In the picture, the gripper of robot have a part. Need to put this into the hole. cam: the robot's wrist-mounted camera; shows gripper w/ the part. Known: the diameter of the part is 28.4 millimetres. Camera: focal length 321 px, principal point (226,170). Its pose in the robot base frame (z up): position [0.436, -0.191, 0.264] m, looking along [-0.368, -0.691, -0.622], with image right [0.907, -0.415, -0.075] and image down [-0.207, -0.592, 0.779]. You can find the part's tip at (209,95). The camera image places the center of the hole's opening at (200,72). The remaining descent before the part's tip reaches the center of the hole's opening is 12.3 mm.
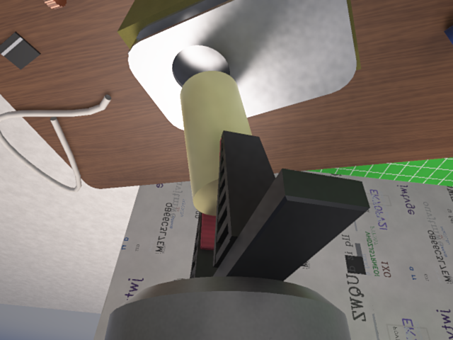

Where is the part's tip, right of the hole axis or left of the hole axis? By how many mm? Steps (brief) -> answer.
Tip at (209,95), hole at (200,72)
Gap along the axis ≈ 12.3 mm
Pushed straight in, it lands at (212,80)
Its miss has a component of 12.5 px right
Scale that way ≈ 2.02 px/mm
Offset = 12.5 / 2.02 = 6.2 mm
Final answer: 6.2 mm right
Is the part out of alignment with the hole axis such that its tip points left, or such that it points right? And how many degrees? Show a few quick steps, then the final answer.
Tip at (209,95)
20 mm back along its center line: (215,125)
If it were straight, that would be at (204,124)
The difference has a component of 11.2 px right
At about 2.27 px/mm, that's 11.2 / 2.27 = 4.9 mm
Its rear end leans asin(4.9 / 20) = 14° that way, so its tip points left
Final answer: 14° left
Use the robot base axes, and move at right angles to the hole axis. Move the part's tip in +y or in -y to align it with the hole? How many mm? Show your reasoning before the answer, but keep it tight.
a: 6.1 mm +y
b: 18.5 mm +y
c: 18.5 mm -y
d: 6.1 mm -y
Move right ≈ -6.2 mm, along [0.80, -0.59, 0.00]
Move away from the camera ≈ -3.0 mm, along [-0.59, -0.80, 0.00]
y: -6.2 × -0.59 + -3.0 × -0.8 = 6.1 mm
Final answer: a
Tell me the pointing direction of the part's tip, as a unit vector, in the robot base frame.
[-0.20, 0.14, -0.97]
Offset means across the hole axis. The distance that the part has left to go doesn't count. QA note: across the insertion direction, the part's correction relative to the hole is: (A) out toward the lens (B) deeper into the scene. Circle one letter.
A
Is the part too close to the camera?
No.
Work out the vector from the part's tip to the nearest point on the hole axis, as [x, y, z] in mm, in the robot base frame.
[-3.2, 6.0, 0.0]
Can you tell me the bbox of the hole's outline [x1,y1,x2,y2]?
[171, 45, 230, 96]
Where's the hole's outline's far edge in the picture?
(197,95)
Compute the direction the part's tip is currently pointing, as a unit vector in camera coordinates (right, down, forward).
[-0.17, -0.80, 0.58]
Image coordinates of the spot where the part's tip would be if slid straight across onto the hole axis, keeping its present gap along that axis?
(197,88)
